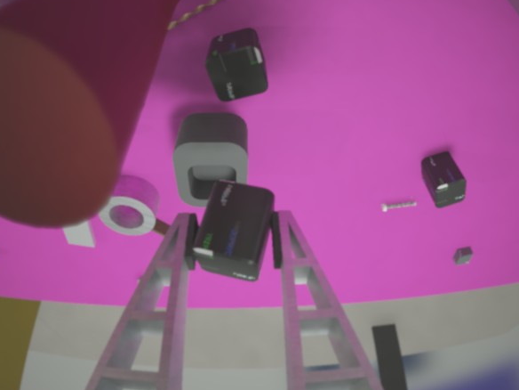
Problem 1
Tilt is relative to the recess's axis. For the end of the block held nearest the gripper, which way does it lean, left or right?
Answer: left
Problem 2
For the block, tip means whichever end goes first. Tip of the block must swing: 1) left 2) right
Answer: 1
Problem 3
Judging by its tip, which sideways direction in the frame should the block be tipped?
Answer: Left
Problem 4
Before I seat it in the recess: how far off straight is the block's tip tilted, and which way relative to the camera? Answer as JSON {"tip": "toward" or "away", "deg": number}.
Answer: {"tip": "toward", "deg": 14}
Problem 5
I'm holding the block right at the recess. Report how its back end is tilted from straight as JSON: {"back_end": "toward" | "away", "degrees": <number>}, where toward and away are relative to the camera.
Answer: {"back_end": "away", "degrees": 14}
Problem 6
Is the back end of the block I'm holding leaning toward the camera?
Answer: No.
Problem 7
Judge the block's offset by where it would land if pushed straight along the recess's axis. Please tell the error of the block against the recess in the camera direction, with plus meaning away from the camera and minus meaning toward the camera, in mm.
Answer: -32 mm
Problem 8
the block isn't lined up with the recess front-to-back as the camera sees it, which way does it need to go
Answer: back, away from the camera
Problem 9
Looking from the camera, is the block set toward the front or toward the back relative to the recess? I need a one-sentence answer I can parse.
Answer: It is set toward the front.
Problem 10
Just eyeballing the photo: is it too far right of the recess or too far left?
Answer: It's too far right.
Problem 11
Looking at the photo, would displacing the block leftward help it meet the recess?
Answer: Yes
